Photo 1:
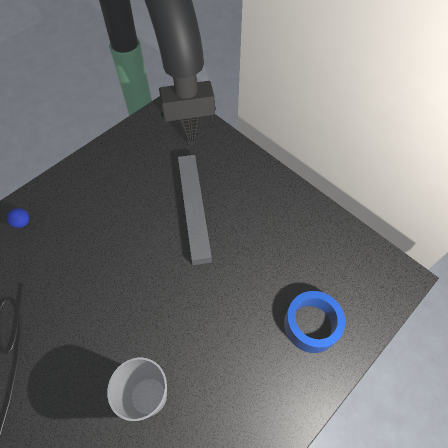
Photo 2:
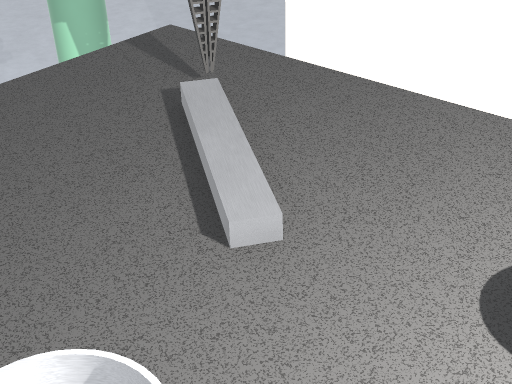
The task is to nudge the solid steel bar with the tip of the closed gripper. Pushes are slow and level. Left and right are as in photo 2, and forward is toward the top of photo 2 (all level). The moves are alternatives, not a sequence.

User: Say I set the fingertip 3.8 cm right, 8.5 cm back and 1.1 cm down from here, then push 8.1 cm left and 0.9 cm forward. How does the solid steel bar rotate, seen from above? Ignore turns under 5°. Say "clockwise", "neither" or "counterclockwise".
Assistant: counterclockwise

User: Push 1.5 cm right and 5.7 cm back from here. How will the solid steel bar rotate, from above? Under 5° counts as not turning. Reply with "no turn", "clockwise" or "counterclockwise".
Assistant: no turn

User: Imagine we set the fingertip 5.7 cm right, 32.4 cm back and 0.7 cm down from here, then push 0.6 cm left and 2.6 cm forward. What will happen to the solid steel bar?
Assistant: It slides along with almost no turn.

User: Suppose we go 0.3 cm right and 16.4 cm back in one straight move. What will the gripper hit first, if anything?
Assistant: The solid steel bar

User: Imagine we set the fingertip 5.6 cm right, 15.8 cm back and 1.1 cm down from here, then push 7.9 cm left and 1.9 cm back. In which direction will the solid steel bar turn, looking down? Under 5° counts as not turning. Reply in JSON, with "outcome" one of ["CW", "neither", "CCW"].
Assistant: {"outcome": "CCW"}

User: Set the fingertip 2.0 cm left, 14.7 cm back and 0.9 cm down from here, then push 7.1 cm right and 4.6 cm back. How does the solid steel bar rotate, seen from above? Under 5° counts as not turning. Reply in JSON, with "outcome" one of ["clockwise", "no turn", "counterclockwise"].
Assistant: {"outcome": "no turn"}

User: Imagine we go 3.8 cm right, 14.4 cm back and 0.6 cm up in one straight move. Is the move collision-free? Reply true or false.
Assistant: false
